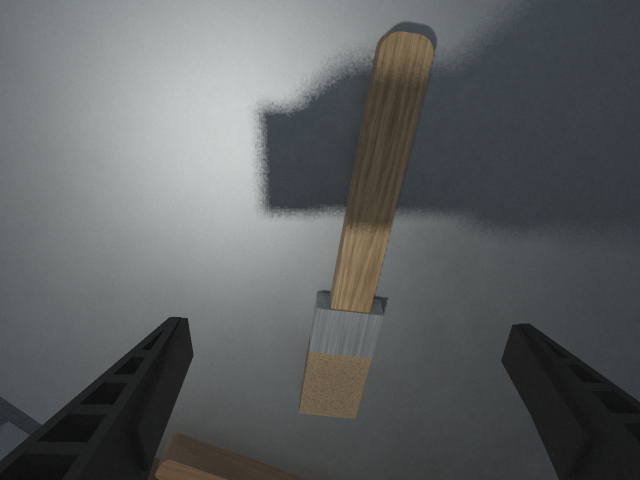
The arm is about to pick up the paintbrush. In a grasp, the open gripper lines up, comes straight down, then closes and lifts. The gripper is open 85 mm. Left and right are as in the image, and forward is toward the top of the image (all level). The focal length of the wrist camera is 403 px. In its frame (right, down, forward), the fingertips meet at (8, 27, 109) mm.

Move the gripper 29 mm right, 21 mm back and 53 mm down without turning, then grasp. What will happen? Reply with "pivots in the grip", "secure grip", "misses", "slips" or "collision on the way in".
misses

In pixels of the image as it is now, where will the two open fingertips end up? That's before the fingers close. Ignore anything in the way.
(305, 287) and (512, 291)

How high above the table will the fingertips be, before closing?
23 mm

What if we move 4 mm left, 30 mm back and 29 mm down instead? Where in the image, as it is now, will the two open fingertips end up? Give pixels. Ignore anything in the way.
(215, 346) and (446, 350)

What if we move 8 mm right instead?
(222, 336) and (536, 342)

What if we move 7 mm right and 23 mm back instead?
(226, 397) and (512, 401)

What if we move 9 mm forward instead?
(185, 308) and (513, 314)
